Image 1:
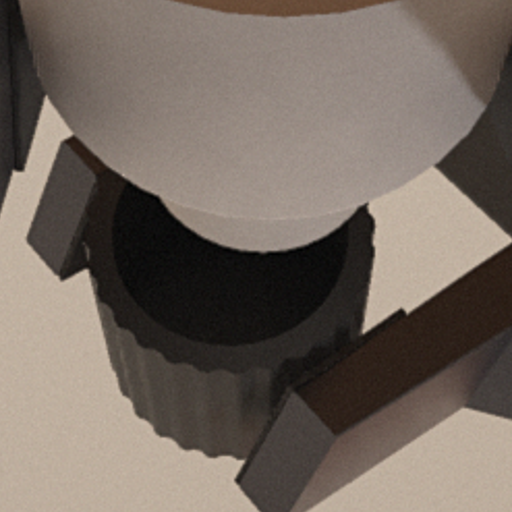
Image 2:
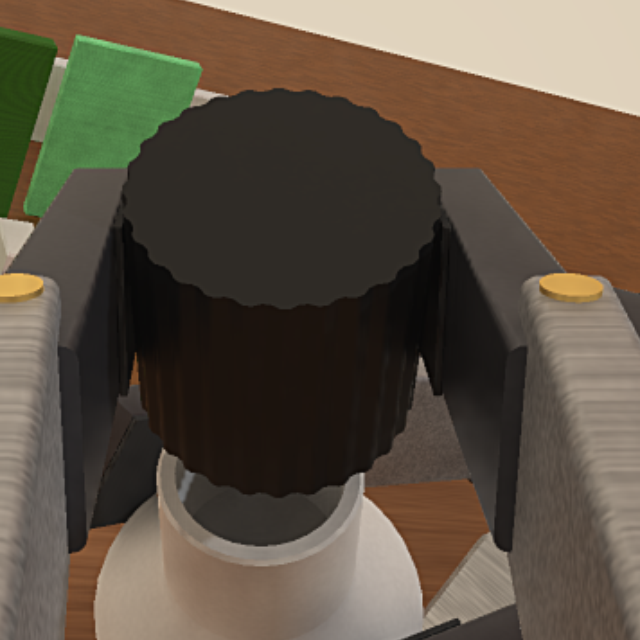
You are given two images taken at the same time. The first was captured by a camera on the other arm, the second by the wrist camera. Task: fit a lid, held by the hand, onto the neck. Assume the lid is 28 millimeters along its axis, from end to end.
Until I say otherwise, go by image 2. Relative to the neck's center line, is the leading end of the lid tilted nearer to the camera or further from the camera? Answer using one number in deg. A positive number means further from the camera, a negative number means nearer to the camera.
+1
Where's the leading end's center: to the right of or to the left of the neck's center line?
Right
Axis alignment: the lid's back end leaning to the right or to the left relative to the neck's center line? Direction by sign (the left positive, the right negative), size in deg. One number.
0
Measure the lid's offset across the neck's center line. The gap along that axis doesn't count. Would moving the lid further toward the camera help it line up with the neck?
Yes
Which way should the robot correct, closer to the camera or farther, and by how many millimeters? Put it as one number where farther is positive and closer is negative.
-6 mm
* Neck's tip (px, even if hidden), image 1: [261, 145]
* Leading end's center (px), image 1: [229, 230]
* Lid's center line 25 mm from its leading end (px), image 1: [233, 321]
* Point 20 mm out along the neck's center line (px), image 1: [257, 232]
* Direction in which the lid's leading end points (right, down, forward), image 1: [-0.02, -0.57, -0.82]
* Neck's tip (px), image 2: [260, 472]
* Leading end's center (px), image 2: [276, 380]
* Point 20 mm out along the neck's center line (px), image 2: [261, 351]
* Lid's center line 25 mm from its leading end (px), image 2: [281, 214]
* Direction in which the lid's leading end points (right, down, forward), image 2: [0.00, 0.71, 0.70]
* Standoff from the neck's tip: 9 mm
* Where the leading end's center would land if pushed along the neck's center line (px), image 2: [275, 430]
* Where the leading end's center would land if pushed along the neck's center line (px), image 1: [230, 191]
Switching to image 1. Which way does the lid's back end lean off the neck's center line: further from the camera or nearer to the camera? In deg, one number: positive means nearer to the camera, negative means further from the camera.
-1
